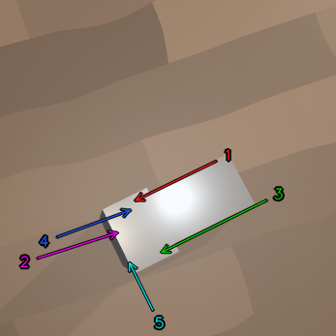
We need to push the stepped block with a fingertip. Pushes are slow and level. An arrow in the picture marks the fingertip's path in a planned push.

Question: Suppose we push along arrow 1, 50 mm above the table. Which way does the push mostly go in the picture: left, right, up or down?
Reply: left

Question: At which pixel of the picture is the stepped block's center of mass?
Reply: (158, 219)

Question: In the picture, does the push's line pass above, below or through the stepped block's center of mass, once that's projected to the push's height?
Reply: Above it

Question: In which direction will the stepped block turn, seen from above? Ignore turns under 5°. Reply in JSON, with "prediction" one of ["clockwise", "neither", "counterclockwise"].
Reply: {"prediction": "counterclockwise"}
